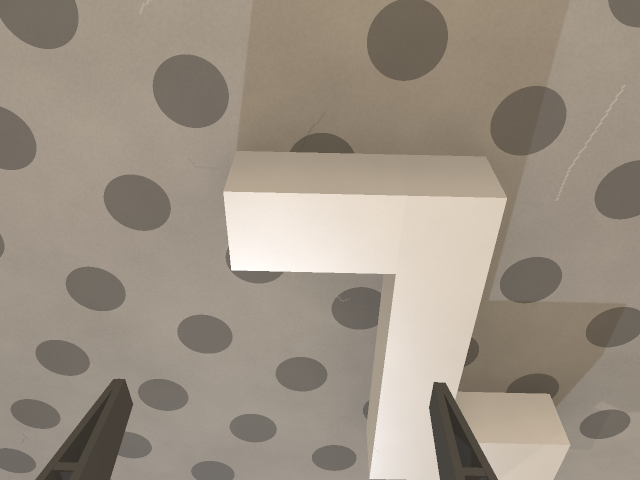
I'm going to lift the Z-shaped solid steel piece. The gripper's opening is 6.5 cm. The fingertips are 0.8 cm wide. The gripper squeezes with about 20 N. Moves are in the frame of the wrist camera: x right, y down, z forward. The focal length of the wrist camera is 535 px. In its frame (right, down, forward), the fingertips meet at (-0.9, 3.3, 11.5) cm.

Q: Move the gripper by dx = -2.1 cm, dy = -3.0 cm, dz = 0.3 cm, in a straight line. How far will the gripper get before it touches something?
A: All the way

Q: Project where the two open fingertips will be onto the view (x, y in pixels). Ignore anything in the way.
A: (40, 250) and (333, 252)
